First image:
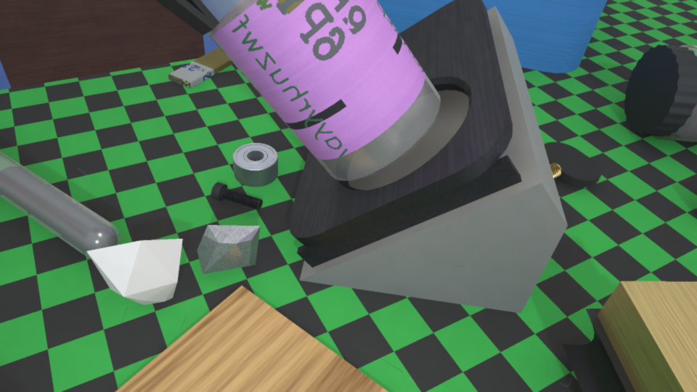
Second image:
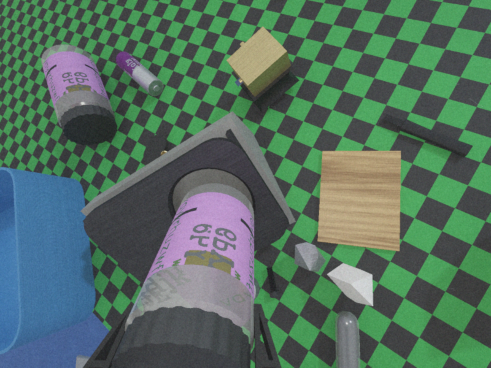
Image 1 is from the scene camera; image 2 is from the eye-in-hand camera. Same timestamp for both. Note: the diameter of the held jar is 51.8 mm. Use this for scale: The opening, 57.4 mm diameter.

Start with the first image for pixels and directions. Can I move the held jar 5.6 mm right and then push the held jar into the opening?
No. Swing the held jar's back end 2° towards the camera, pivoting on its leading end. Then make that move, and guide it straight in.
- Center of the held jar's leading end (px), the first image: (384, 136)
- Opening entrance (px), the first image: (399, 130)
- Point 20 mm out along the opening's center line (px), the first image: (369, 92)
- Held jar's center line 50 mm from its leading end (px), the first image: (304, 31)
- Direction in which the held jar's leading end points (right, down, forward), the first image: [0.59, 0.67, 0.45]
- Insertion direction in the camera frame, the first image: [0.59, 0.65, 0.48]
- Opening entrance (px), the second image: (211, 207)
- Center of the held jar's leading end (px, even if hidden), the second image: (217, 213)
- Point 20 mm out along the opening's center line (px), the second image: (208, 225)
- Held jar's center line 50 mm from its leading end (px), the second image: (204, 270)
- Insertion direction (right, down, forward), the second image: [0.00, -0.47, 0.88]
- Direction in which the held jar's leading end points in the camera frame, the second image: [0.03, -0.49, 0.87]
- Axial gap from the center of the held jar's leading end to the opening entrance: 1.4 mm
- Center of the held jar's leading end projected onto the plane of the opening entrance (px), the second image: (217, 212)
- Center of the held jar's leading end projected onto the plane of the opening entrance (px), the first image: (386, 138)

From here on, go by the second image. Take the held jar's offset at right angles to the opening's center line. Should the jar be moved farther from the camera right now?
No

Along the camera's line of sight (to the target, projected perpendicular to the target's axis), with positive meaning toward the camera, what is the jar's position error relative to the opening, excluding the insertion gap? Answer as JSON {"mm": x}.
{"mm": -3.6}
